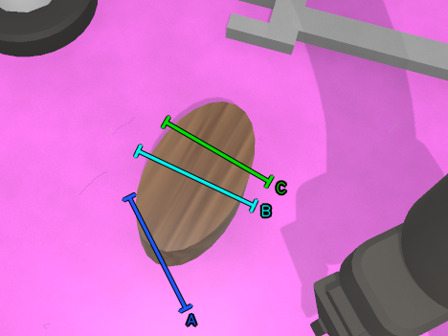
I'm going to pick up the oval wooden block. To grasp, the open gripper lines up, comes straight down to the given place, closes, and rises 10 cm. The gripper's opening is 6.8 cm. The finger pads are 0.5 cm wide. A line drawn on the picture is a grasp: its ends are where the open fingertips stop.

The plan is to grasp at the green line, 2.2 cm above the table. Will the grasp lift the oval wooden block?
Yes
